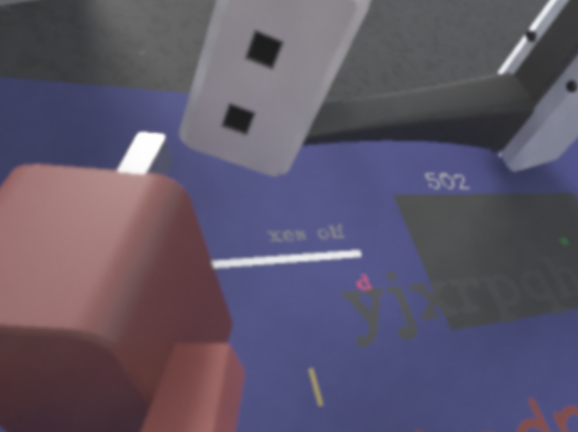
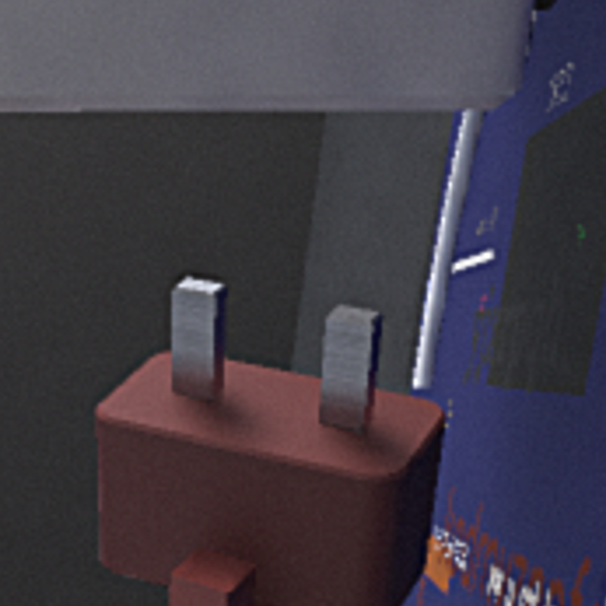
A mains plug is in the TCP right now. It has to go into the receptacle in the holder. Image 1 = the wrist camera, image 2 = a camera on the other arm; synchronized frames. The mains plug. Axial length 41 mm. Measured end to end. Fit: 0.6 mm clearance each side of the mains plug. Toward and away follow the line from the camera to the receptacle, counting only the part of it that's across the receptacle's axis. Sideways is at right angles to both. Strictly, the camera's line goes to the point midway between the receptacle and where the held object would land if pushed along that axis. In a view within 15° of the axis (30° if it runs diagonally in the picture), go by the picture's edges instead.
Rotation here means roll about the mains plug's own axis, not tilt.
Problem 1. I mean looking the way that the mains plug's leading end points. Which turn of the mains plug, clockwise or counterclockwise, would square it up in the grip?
counterclockwise
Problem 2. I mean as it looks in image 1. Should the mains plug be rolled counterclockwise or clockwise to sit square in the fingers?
counterclockwise
